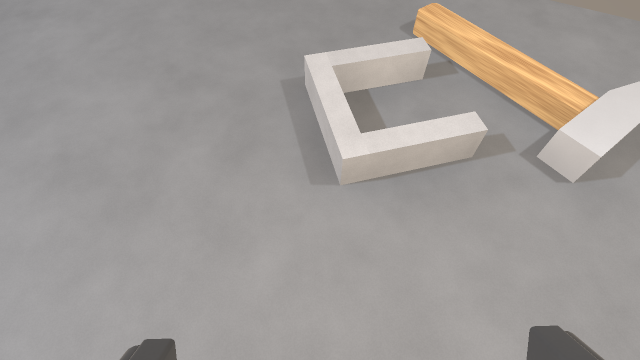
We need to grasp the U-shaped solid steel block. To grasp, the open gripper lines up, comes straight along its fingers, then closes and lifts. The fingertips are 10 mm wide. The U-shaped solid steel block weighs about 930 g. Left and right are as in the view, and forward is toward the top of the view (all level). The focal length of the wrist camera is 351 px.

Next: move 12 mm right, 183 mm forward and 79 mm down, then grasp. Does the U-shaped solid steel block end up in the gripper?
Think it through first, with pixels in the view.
Open fingertips: (285, 98) and (408, 96)
Their height above the table: 11 mm
Way in: clear.
The fingers overlap it by 29 mm from their tips.
Width at the pads: 19 mm
Once gripped, the pads press on it head-on.
Weight: about 930 g
Center of mass: (371, 106)
The pads can hold that.
Answer: Yes.
